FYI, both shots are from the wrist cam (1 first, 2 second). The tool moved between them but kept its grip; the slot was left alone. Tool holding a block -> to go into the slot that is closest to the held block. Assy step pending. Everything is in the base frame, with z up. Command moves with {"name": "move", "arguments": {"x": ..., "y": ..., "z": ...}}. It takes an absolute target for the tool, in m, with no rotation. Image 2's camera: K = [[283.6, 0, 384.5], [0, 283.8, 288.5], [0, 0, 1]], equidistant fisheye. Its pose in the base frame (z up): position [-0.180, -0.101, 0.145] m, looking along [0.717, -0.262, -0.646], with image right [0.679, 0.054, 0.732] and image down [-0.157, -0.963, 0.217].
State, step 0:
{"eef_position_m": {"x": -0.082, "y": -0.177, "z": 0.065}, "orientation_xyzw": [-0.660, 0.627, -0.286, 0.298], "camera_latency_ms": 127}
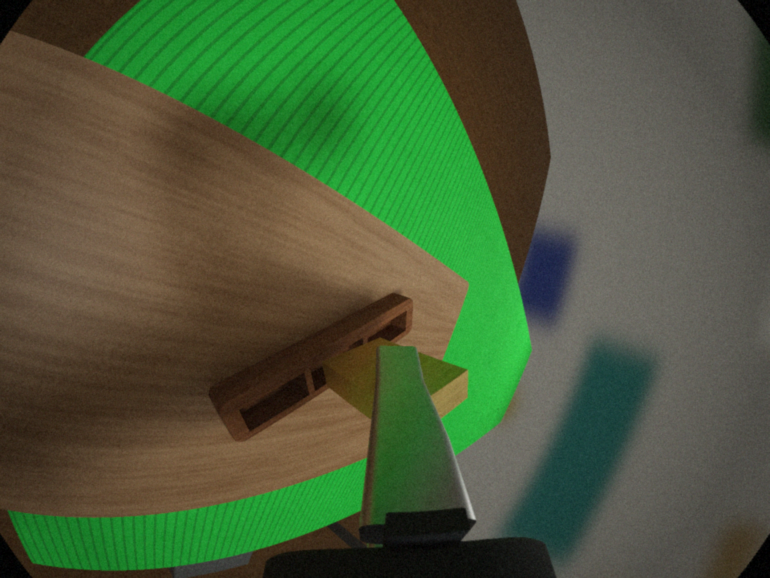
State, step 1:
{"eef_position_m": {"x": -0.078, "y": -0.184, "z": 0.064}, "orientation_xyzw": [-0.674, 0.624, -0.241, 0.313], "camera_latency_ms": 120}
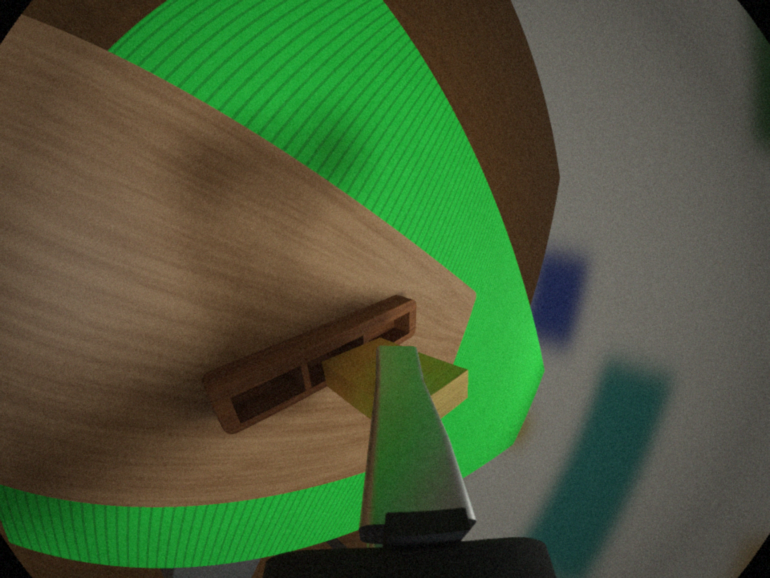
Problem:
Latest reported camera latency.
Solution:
120 ms
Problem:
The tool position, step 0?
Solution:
{"x": -0.082, "y": -0.177, "z": 0.065}
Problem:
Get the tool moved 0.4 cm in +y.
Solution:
{"name": "move", "arguments": {"x": -0.078, "y": -0.180, "z": 0.064}}
